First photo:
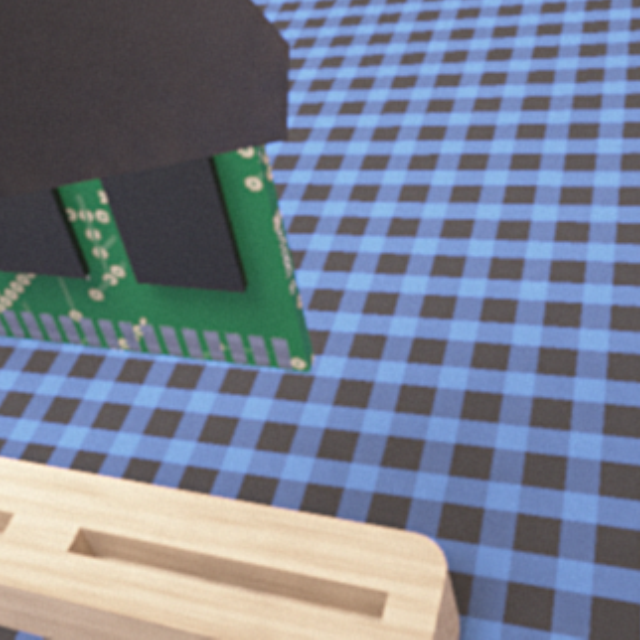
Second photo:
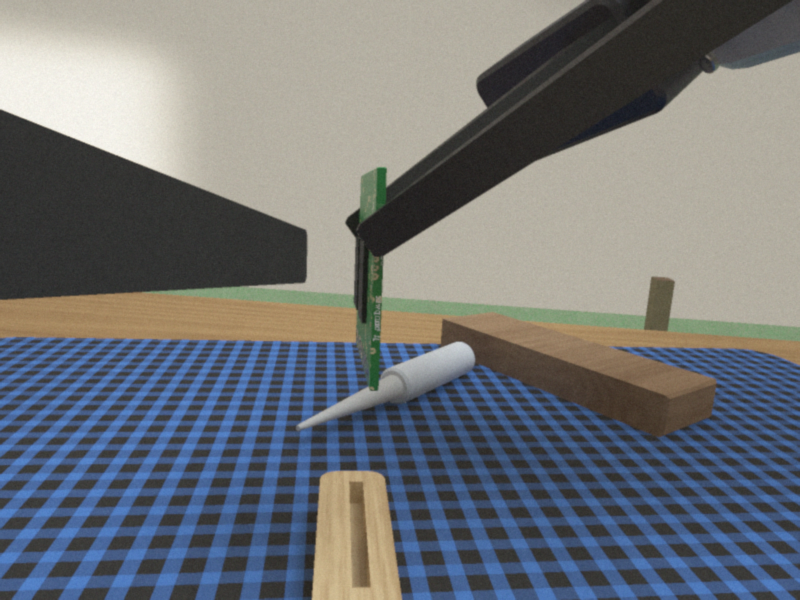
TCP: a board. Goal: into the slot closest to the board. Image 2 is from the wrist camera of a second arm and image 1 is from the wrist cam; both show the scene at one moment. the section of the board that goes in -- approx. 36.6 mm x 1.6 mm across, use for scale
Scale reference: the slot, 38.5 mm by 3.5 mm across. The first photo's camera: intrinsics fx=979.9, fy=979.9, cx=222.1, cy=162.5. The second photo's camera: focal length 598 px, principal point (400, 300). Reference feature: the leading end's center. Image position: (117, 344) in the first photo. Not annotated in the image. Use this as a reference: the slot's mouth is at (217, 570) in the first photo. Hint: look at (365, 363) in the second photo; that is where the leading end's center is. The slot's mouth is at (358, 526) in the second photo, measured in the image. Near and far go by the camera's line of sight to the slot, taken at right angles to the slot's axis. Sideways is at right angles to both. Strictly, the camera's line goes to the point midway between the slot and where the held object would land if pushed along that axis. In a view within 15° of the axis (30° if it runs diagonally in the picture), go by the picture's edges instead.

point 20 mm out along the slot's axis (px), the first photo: (164, 458)
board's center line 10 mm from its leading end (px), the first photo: (84, 263)
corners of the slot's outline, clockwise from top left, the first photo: (79, 526), (389, 591), (381, 623), (66, 552)
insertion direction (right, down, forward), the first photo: [0.26, 0.79, 0.56]
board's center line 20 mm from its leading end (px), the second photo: (368, 265)
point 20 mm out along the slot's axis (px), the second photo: (361, 441)
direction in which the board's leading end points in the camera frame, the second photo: [-0.04, 0.99, 0.16]
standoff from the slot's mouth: 0.0368 m
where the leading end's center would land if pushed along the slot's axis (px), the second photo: (358, 524)
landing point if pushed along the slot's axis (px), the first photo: (223, 572)
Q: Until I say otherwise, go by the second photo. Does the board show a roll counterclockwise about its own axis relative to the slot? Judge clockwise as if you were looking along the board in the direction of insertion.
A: yes
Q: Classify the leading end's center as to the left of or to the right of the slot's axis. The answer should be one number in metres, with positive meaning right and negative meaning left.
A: 0.0001
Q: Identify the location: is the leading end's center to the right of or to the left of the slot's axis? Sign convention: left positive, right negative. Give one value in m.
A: -0.0001
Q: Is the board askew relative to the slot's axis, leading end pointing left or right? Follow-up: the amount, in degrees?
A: 0°
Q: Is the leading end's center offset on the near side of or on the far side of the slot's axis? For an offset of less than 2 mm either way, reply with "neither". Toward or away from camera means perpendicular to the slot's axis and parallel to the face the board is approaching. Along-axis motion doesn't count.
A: neither
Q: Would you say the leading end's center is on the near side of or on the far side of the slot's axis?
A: far side
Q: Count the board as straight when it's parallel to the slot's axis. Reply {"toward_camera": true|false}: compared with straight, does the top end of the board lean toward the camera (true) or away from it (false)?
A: {"toward_camera": false}
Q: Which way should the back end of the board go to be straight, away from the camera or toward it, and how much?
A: Toward the camera, 3 degrees.
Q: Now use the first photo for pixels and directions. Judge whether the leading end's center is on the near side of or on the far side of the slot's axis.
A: near side
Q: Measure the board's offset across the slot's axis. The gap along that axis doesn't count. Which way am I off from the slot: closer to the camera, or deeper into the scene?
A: Closer to the camera.
